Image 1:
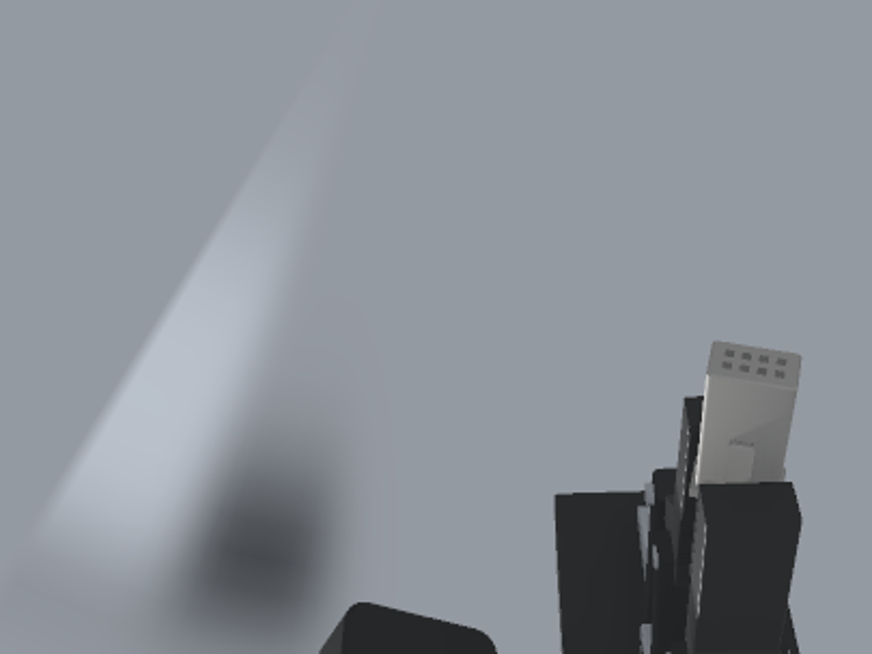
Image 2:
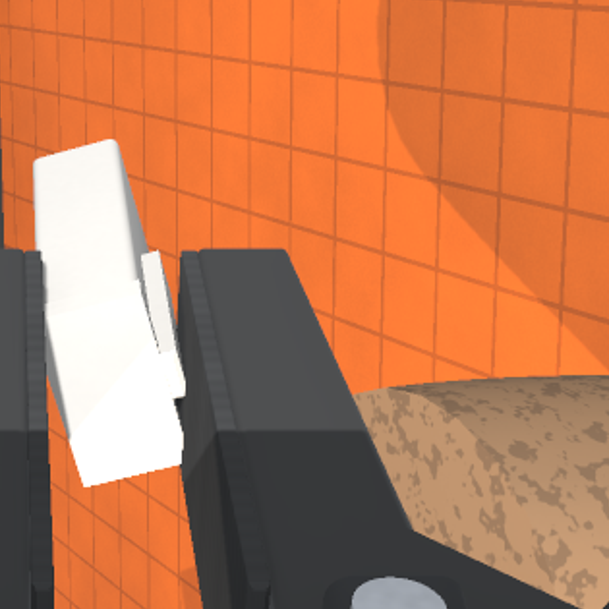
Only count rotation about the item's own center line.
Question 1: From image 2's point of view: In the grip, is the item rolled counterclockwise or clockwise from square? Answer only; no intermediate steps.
Counterclockwise

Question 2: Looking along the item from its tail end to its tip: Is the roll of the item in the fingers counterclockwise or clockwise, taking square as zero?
Counterclockwise

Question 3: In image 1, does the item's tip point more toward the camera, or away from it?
Toward

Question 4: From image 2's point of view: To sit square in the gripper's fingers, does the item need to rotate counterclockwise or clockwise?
Clockwise

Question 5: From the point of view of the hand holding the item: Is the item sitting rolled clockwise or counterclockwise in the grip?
Counterclockwise
